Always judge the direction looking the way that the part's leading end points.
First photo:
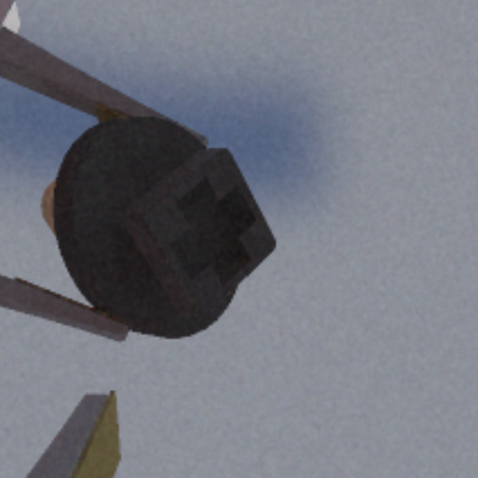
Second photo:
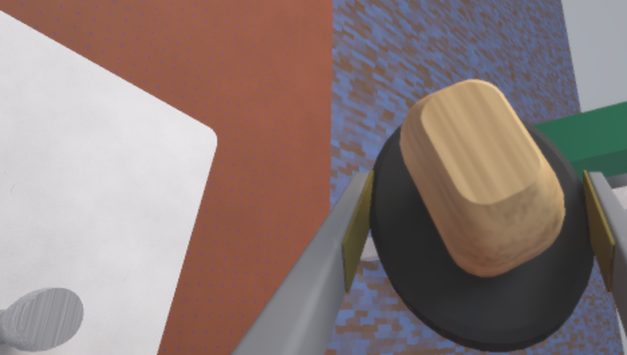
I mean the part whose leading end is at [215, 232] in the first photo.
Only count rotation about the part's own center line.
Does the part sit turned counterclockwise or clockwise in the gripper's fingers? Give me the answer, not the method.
Counterclockwise
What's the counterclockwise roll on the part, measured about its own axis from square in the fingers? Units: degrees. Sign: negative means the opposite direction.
27
